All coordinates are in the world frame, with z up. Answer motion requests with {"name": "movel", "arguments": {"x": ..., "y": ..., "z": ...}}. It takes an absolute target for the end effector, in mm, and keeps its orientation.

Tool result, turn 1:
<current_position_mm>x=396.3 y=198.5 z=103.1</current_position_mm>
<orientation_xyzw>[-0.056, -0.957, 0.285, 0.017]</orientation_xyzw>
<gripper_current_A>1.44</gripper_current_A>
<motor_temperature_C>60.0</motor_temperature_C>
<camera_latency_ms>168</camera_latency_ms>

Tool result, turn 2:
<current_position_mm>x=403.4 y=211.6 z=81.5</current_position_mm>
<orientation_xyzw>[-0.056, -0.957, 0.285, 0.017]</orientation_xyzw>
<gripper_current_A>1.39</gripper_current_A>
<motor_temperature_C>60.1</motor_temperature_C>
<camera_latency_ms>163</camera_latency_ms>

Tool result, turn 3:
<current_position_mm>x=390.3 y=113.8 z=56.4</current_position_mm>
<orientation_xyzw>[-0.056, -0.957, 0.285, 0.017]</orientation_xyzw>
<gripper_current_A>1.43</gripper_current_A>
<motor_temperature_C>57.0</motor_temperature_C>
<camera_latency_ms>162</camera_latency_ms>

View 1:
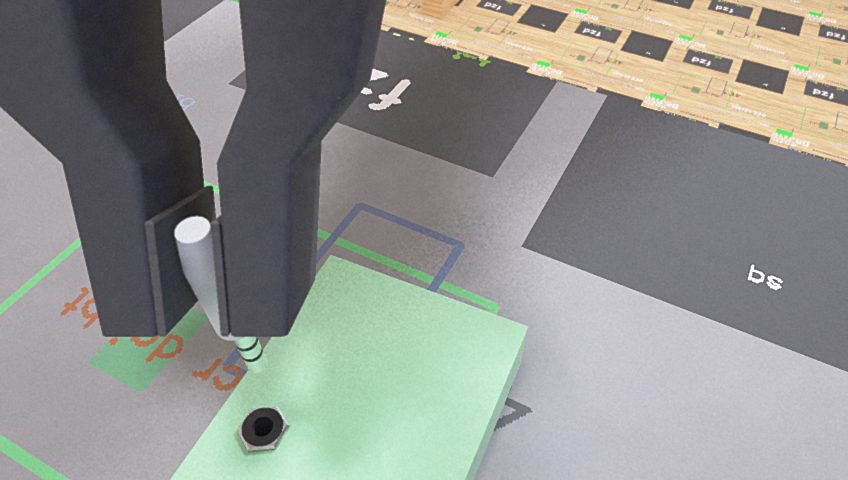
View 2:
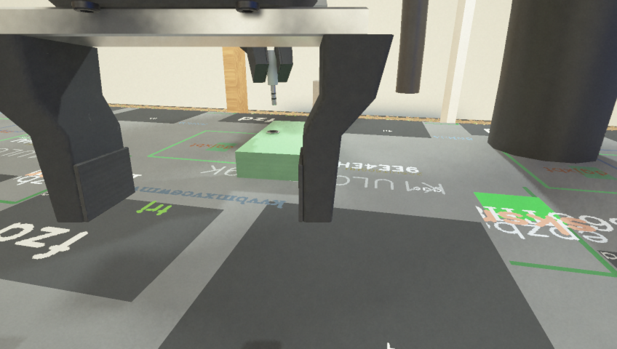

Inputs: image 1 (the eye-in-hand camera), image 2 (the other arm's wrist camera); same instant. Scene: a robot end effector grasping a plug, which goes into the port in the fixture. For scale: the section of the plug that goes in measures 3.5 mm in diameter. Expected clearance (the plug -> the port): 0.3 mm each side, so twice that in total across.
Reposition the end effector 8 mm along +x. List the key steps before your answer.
Now at x=390.3 y=113.8 z=56.4
Move by x=8.0 y=0.0 z=0.0
x: 390.3 + 8.0 = 398.3
y: 113.8 + 0.0 = 113.8
z: 56.4 + 0.0 = 56.4
=> {"name": "movel", "arguments": {"x": 398.3, "y": 113.8, "z": 56.4}}
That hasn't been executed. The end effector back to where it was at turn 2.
{"name": "movel", "arguments": {"x": 403.4, "y": 211.6, "z": 81.5}}
